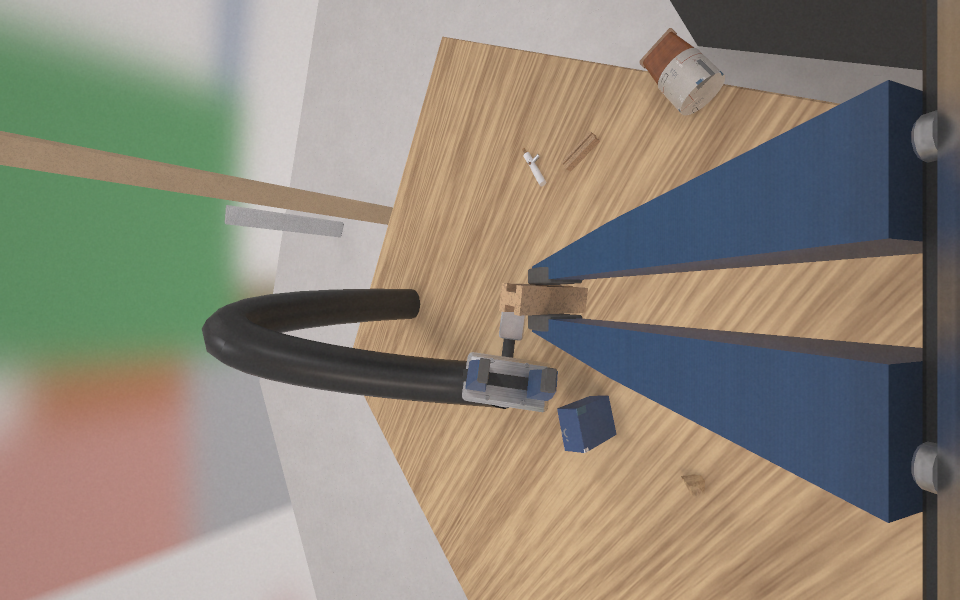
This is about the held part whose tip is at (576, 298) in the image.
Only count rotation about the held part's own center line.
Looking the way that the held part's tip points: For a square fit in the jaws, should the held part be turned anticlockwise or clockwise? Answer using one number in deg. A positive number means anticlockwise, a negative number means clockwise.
8
